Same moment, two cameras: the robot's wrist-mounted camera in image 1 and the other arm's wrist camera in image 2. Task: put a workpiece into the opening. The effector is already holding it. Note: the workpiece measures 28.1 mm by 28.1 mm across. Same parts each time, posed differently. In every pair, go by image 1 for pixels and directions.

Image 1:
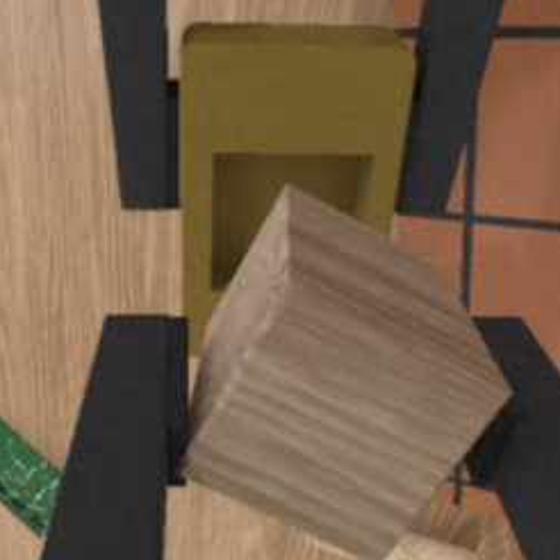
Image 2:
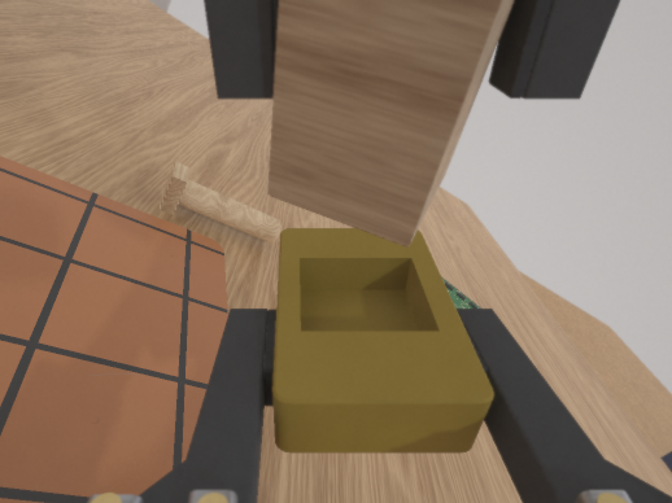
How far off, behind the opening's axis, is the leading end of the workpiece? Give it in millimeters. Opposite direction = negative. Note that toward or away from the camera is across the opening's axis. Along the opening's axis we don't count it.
0.0
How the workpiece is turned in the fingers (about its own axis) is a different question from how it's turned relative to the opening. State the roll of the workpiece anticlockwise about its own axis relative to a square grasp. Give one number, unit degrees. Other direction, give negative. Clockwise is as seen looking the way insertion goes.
-26.1
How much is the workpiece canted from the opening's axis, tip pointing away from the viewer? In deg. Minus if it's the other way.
11.2
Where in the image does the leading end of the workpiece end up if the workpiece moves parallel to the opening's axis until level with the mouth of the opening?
(302, 222)
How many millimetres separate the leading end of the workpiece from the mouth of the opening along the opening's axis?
26.5 mm

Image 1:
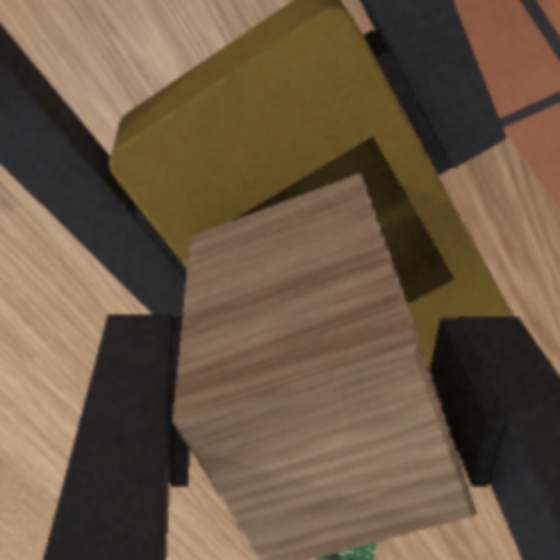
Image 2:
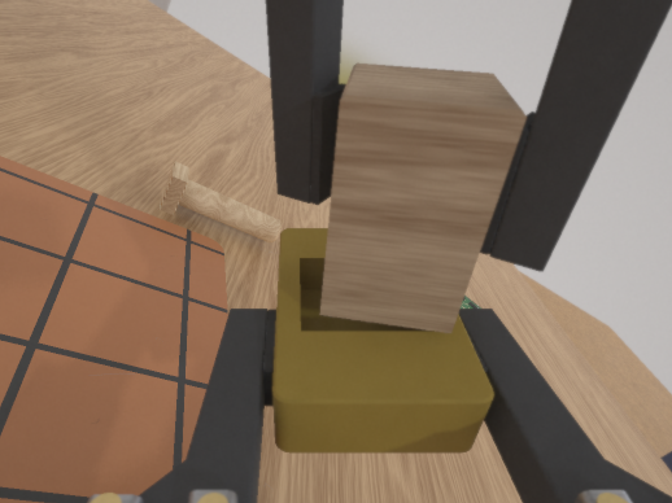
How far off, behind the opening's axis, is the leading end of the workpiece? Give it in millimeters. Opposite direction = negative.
1.4
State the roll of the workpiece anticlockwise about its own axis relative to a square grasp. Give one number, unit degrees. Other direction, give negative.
24.5
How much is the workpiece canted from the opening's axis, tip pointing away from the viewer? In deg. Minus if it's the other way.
-0.2
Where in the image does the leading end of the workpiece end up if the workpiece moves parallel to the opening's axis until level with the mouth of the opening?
(303, 273)
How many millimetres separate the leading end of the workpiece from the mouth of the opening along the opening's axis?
0.6 mm

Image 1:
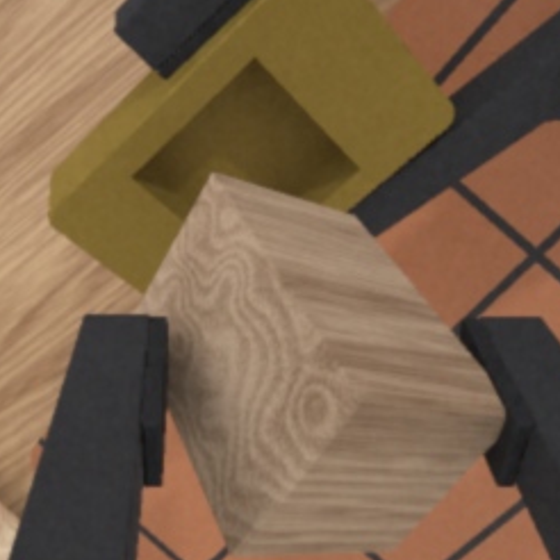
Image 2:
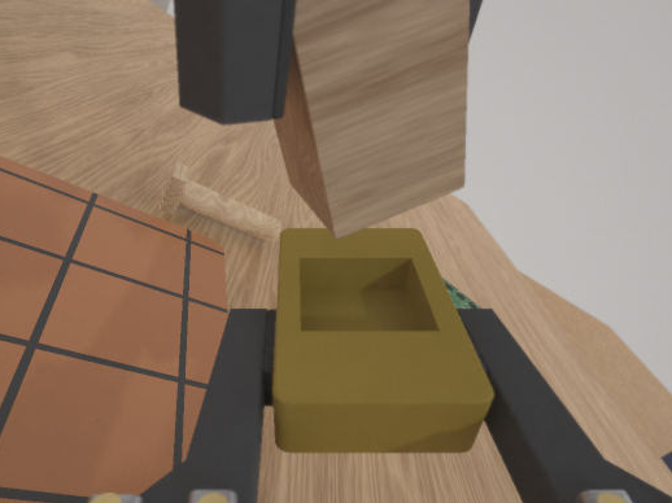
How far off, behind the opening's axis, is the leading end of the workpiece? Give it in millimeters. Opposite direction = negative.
2.6
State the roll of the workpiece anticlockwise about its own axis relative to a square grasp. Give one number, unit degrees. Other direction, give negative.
-28.3
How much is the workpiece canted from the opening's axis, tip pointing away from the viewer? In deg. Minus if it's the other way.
-10.2
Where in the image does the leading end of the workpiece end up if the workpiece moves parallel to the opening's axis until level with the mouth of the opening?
(221, 196)
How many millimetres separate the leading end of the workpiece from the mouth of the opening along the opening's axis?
23.2 mm

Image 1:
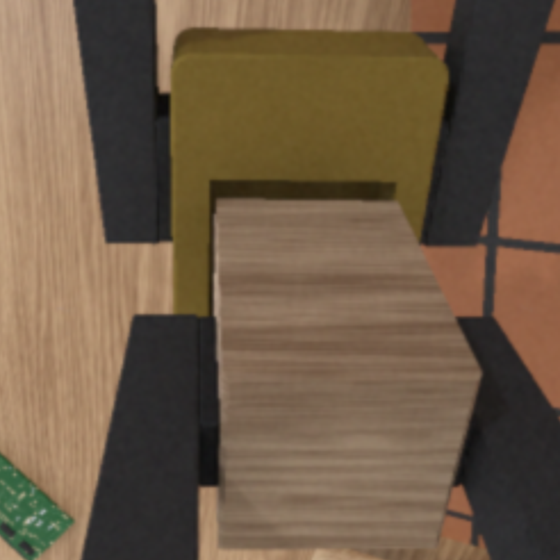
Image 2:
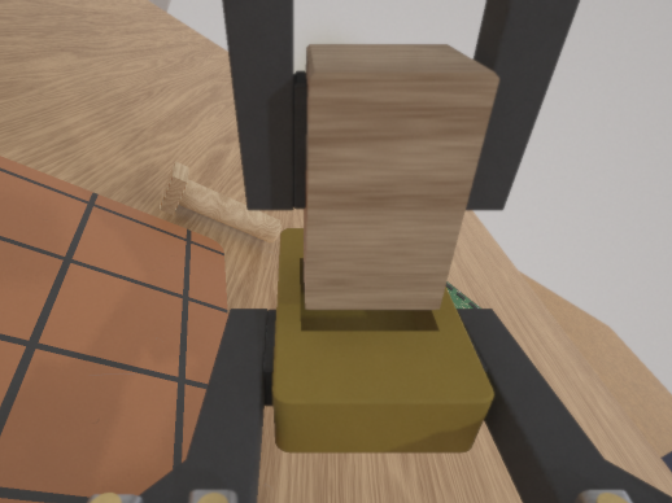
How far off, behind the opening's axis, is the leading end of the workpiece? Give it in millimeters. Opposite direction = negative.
0.0
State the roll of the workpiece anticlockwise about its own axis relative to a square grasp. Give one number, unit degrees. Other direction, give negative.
0.0
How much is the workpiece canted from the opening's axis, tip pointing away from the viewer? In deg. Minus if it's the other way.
0.0
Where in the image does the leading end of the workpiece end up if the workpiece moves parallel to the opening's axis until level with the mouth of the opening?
(296, 262)
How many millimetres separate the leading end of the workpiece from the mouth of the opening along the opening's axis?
4.7 mm

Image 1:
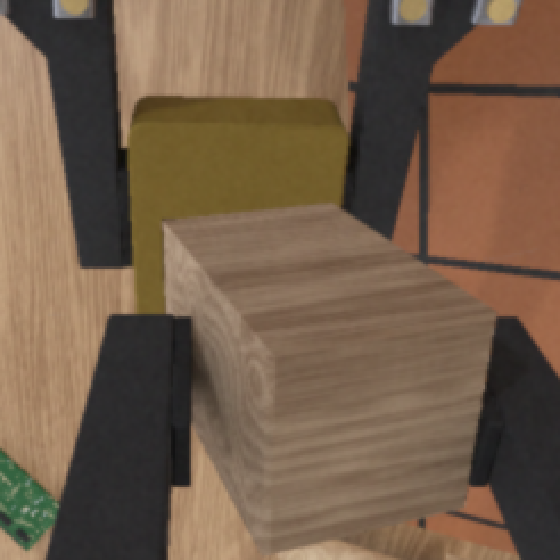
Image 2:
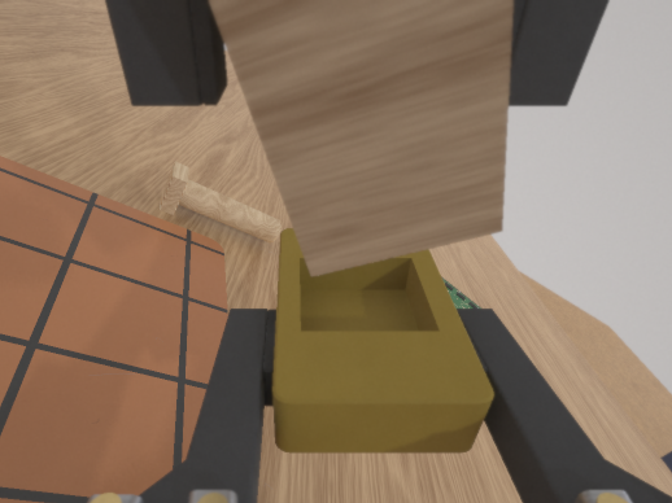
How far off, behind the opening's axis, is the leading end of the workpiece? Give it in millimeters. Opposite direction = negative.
-16.4
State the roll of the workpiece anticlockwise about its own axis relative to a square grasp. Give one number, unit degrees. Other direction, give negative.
1.2
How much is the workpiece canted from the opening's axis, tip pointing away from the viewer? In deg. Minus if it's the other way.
6.3
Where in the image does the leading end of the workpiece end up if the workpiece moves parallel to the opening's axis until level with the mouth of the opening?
(240, 212)
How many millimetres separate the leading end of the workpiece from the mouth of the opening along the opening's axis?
29.9 mm
